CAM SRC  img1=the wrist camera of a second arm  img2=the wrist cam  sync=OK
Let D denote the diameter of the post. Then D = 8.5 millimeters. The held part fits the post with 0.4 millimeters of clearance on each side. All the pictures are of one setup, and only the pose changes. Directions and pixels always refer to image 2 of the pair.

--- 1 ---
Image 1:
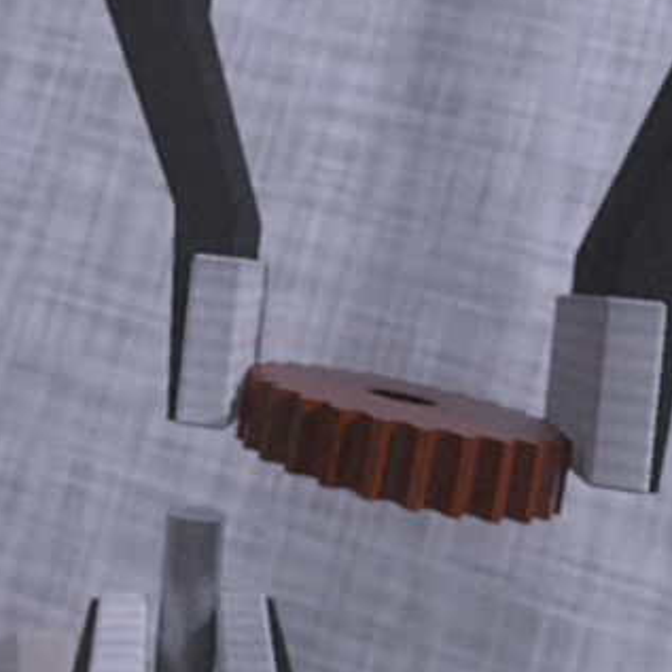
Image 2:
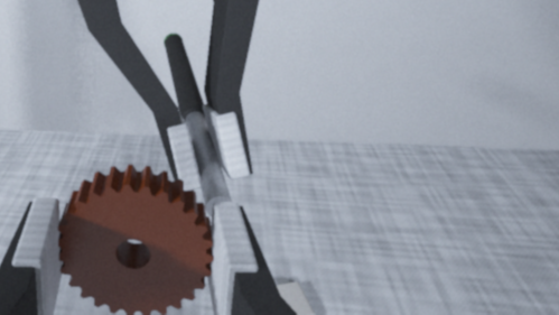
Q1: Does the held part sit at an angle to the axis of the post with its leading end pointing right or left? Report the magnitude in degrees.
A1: Right, 5.5 degrees
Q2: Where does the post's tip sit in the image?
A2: (219, 207)

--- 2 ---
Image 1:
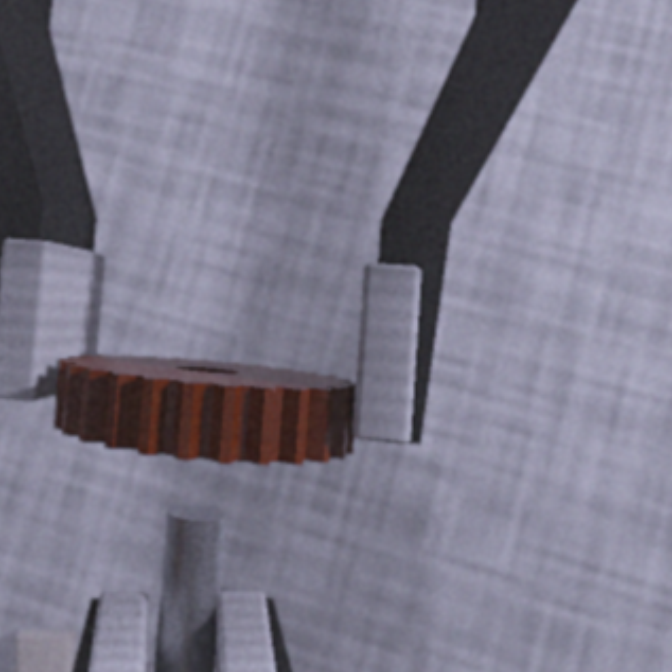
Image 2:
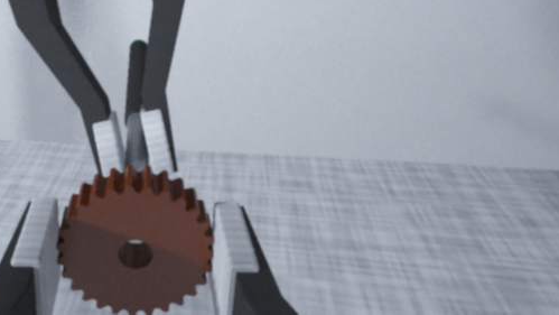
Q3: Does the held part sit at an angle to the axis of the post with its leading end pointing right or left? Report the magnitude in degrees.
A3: 0.0 degrees
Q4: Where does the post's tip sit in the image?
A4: (136, 203)

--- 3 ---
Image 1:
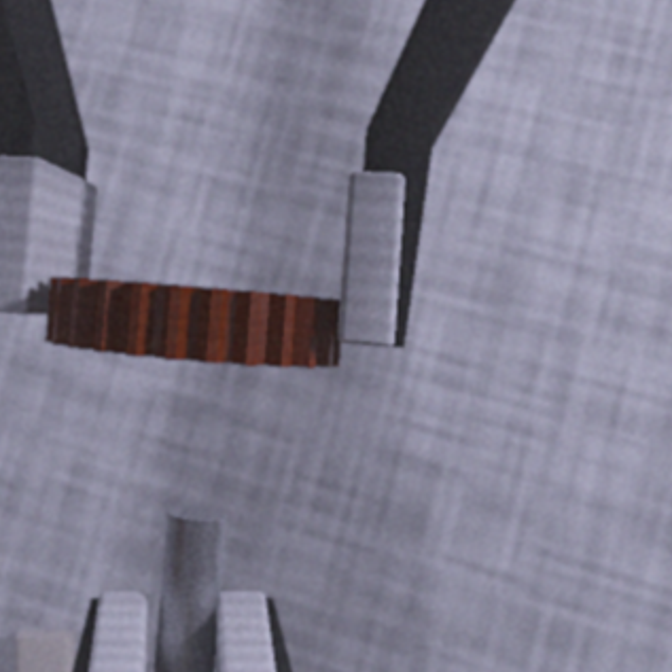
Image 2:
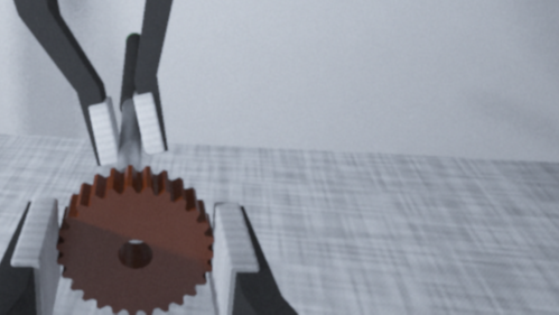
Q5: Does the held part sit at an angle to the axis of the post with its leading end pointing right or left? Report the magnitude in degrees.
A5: 0.0 degrees
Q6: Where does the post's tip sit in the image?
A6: (128, 178)

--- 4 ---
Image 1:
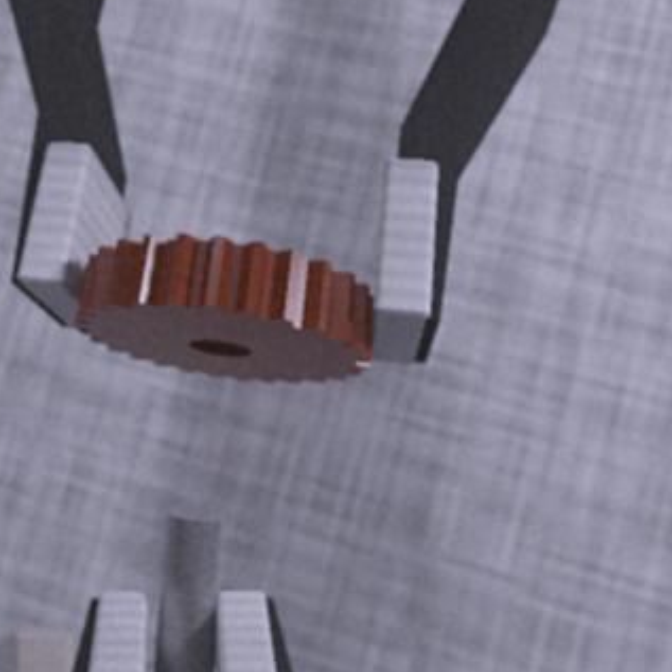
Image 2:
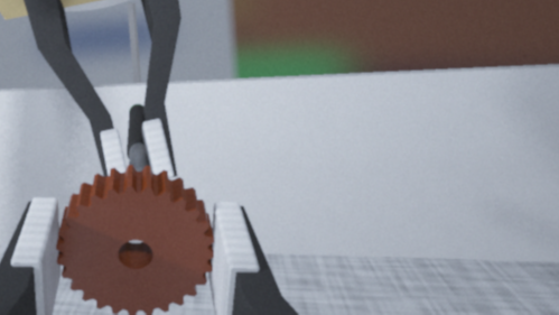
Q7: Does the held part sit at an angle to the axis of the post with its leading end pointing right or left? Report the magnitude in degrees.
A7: Right, 1.0 degrees
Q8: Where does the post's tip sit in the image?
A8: (140, 195)
